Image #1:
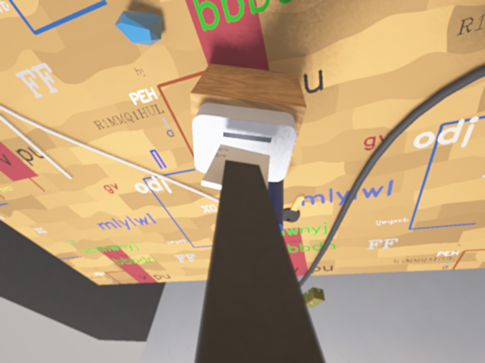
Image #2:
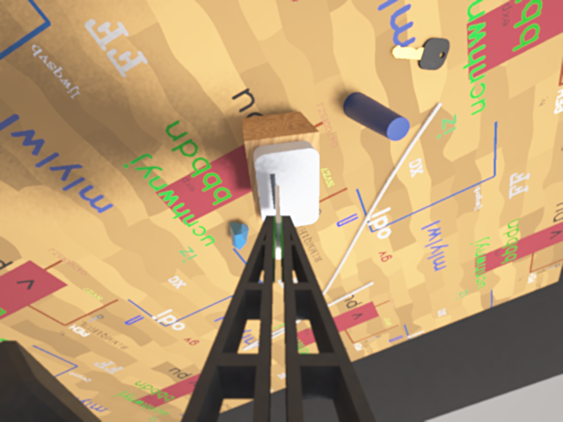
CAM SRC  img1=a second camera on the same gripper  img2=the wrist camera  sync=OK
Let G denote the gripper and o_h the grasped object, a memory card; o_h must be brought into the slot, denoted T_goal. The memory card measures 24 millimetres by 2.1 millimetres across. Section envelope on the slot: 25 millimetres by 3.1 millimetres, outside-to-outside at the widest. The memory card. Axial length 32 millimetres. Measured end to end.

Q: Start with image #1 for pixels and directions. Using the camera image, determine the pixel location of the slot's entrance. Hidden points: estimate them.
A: (247, 137)
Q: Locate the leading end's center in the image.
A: (244, 151)
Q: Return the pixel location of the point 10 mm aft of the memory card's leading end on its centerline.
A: (242, 161)
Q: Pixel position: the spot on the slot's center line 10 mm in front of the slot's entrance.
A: (245, 148)
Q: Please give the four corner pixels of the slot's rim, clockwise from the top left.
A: (222, 131), (271, 137), (270, 143), (222, 137)
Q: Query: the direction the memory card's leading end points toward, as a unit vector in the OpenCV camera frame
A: [0.14, -0.57, 0.81]
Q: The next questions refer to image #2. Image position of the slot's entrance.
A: (274, 192)
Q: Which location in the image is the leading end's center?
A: (277, 202)
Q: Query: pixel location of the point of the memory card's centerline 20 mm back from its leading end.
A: (277, 225)
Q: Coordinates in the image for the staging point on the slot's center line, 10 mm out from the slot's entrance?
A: (276, 200)
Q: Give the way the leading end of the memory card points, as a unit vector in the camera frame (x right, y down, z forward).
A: [-0.02, -0.62, 0.79]
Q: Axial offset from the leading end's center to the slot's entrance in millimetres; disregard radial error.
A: 12 mm
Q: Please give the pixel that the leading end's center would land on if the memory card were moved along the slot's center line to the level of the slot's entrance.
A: (274, 192)
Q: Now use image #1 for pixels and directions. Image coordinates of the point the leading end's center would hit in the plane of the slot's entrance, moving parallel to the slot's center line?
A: (246, 137)
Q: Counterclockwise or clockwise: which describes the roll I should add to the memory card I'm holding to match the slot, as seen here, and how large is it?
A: Counterclockwise, 5°.
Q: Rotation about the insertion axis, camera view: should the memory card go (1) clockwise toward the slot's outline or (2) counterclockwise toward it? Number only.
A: 2
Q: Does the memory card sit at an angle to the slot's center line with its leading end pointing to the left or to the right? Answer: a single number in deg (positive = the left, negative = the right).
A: -4
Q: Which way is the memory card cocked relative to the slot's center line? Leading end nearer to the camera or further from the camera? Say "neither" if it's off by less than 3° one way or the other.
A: further
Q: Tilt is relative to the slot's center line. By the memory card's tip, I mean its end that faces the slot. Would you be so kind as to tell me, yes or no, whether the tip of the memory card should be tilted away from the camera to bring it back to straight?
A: No
